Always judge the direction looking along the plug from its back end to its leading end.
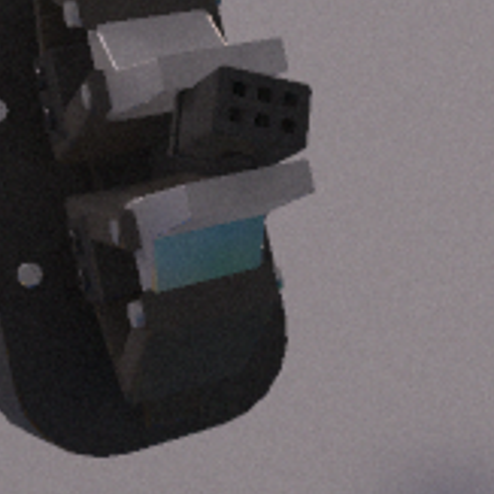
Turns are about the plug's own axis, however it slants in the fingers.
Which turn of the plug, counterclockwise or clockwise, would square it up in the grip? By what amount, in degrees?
21 deg clockwise
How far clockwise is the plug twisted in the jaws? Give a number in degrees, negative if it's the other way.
-21
